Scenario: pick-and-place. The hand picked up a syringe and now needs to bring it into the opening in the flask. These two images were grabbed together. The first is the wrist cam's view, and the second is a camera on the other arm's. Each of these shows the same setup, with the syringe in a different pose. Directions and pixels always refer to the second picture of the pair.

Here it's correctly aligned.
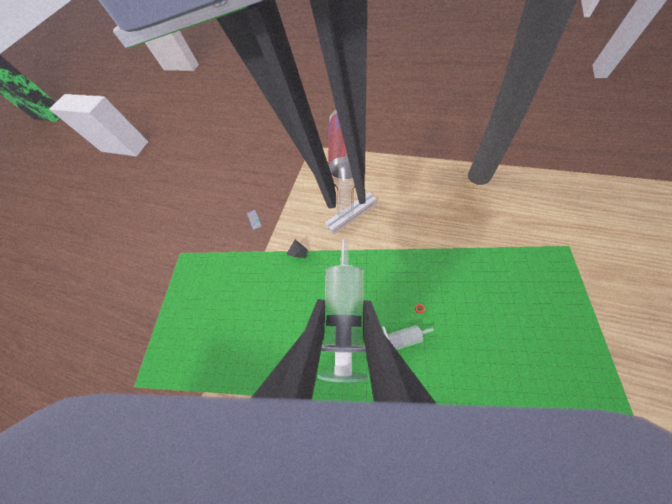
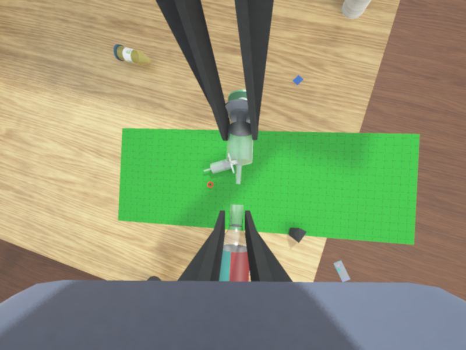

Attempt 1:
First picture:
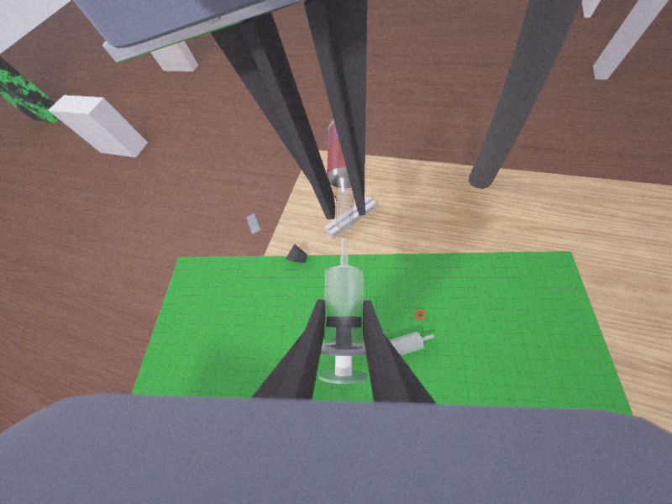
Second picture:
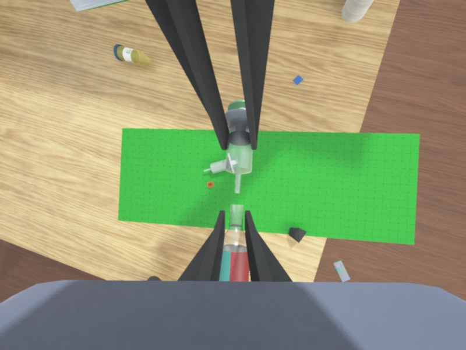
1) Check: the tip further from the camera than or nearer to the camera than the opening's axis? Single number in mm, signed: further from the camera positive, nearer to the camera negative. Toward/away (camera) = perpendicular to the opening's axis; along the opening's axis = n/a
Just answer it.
-2.0
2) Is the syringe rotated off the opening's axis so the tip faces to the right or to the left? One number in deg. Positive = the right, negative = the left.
0
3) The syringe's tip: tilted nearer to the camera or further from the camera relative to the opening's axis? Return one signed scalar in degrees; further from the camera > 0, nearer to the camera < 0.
-4
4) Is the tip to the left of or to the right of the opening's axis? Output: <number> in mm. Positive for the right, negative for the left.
-0.5
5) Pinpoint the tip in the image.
[237, 192]
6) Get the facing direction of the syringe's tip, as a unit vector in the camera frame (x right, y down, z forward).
[-0.07, 0.98, -0.21]
